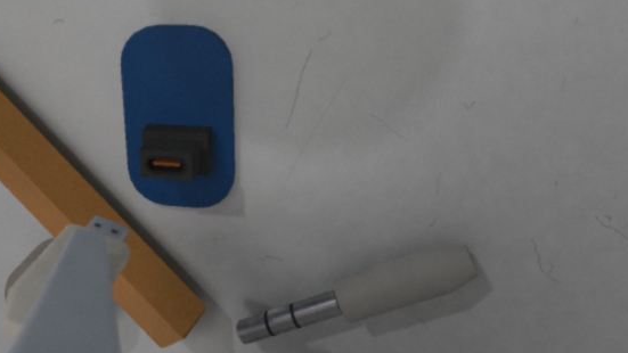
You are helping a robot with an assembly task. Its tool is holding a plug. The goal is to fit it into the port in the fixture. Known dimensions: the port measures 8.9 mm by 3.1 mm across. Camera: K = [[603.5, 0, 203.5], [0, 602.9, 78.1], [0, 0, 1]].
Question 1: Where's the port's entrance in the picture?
x=165, y=165
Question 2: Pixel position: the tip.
x=111, y=225
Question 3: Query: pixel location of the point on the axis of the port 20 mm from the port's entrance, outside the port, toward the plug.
x=137, y=202
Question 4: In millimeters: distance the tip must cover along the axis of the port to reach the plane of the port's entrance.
23.0 mm
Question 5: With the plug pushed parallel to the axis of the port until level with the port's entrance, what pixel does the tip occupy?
x=146, y=179
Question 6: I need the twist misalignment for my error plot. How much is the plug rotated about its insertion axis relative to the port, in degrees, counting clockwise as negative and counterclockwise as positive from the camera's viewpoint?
-17°
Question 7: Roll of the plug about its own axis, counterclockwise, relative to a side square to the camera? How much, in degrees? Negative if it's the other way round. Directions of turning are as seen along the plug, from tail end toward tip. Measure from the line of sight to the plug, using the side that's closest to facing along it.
21
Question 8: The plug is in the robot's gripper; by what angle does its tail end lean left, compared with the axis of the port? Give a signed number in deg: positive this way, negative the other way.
0
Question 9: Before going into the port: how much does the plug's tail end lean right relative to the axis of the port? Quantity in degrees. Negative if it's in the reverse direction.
0
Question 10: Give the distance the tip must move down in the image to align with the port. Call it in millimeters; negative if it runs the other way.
-4.3
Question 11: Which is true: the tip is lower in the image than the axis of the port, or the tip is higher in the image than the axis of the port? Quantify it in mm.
lower, 4.3 mm
